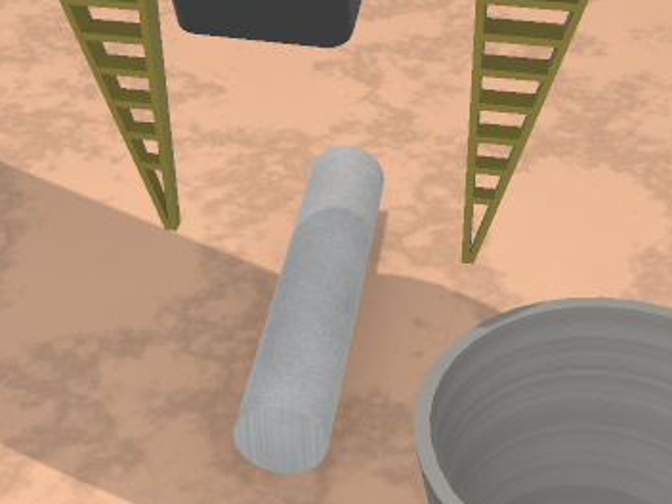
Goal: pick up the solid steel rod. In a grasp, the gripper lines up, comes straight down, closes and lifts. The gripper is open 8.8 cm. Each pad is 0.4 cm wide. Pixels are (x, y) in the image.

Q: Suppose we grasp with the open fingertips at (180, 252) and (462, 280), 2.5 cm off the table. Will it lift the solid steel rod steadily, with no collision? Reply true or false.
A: false
